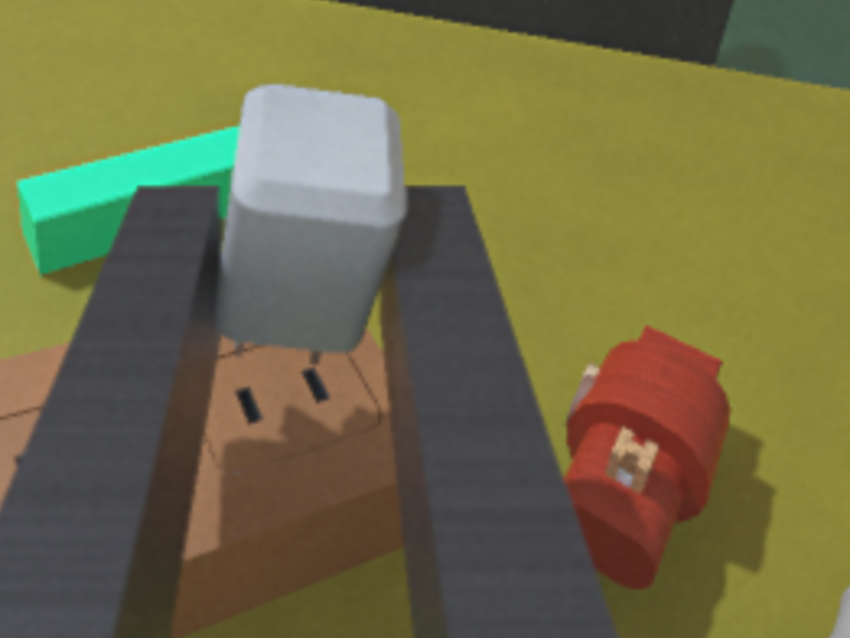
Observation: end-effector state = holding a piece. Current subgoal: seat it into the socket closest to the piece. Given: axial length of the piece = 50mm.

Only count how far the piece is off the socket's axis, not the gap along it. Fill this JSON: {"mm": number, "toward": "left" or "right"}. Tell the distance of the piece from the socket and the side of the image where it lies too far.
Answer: {"mm": 1.5, "toward": "left"}
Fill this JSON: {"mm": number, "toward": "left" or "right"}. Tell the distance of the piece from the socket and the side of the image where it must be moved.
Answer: {"mm": 1.5, "toward": "right"}
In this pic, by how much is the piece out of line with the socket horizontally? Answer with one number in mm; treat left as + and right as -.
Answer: +1.5 mm
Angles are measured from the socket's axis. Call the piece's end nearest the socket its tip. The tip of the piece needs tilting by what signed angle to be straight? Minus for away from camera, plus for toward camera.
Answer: +11.6°
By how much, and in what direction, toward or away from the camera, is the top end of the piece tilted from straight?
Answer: 11.6° toward the camera
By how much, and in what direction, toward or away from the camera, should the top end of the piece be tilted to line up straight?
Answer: 11.6° away from the camera
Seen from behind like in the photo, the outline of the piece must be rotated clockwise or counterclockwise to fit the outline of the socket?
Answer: counterclockwise
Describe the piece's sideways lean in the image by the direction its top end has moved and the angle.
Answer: Right, 5.6°
